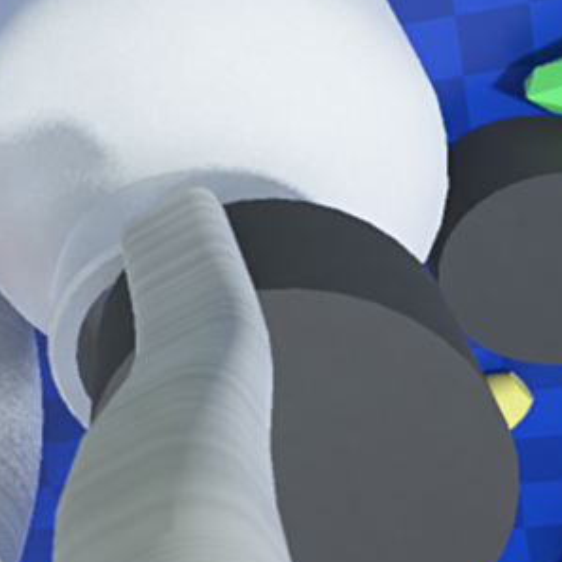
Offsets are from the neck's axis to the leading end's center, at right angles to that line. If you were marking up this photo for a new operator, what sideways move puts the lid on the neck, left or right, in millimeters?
Left, 9.6 mm
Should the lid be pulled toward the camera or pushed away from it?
pushed
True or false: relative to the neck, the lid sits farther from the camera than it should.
False
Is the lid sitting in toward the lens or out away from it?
in
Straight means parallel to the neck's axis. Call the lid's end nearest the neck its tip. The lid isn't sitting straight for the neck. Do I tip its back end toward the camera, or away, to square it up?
Away
